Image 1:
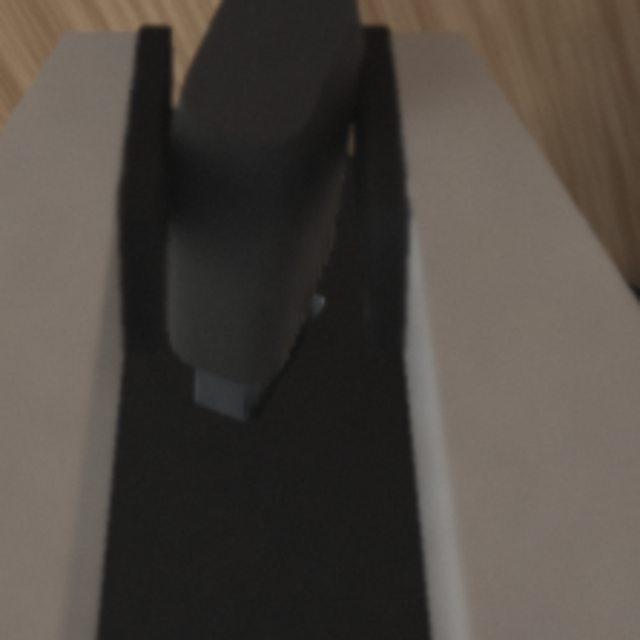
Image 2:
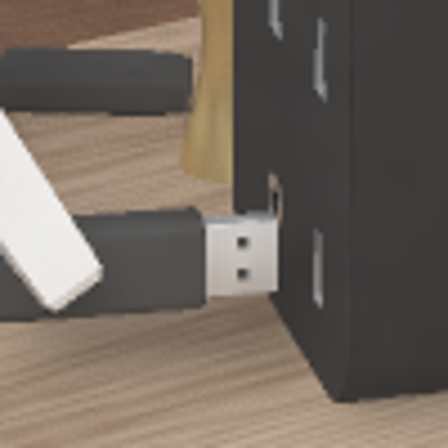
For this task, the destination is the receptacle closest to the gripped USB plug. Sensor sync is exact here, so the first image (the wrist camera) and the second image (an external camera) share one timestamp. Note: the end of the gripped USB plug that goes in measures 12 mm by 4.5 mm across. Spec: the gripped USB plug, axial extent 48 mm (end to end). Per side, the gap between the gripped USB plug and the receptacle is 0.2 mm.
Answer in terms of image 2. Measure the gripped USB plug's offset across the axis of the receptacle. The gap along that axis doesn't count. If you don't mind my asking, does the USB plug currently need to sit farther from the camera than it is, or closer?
farther
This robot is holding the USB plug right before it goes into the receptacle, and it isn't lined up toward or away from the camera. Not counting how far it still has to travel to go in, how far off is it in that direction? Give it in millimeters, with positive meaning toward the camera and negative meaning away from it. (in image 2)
+1.4 mm
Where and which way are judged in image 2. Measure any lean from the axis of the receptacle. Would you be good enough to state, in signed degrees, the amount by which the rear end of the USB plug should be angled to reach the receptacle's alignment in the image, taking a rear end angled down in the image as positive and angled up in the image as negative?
+2°
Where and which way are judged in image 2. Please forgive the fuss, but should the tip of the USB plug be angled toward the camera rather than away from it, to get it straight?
No
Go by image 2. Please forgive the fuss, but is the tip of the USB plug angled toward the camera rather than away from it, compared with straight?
Yes
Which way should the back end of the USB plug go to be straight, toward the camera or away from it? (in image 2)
Toward the camera, by 3°.
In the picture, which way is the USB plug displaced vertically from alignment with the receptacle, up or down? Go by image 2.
Up
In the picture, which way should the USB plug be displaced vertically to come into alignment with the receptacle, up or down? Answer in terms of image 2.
Down
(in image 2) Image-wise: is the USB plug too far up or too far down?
Too far up
